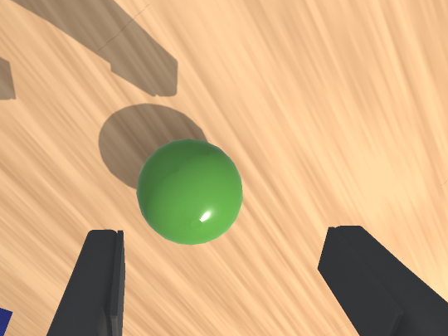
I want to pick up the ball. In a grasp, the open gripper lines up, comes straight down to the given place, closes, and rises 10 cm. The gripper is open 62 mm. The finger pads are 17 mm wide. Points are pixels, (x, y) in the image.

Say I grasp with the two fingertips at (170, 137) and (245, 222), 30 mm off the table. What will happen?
It's held firmly, and lifts cleanly.
